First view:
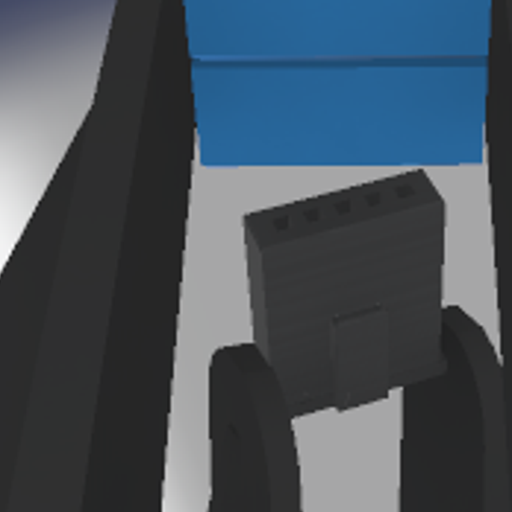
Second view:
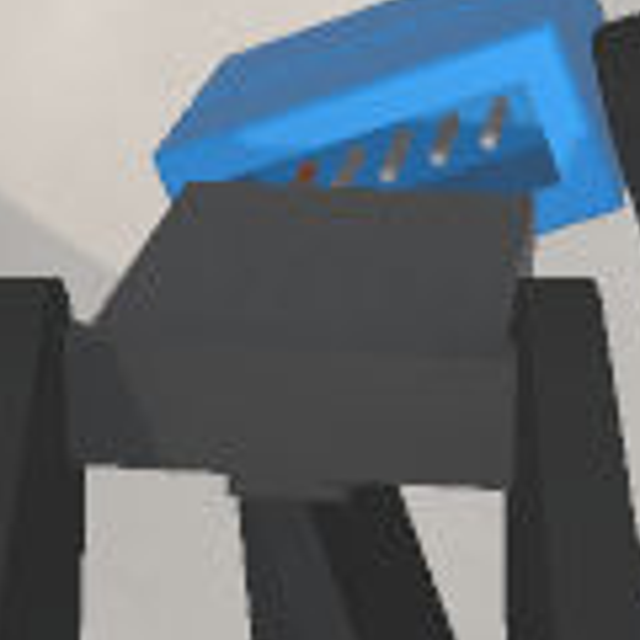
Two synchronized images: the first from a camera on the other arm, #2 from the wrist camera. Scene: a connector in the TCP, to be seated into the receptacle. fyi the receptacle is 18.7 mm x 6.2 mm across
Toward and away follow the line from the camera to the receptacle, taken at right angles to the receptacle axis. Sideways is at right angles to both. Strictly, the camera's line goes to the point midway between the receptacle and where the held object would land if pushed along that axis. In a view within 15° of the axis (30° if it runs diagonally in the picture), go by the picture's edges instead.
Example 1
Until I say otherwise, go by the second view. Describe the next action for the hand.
Roll the connector 21° counterclockwise, as seen from its tail end. Then push it straight in.
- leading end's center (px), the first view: (344, 207)
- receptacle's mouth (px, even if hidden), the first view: (342, 127)
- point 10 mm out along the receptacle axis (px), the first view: (344, 211)
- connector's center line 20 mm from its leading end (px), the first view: (347, 351)
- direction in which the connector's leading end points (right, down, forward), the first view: [-0.02, -0.81, -0.58]
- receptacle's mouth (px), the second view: (384, 183)
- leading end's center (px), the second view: (360, 236)
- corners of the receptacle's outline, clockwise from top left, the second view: (208, 185), (524, 78), (563, 182), (249, 284)
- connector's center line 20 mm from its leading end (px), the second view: (300, 376)
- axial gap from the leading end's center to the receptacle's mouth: 9.5 mm
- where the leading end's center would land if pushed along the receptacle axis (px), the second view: (383, 183)
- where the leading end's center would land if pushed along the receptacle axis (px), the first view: (342, 127)
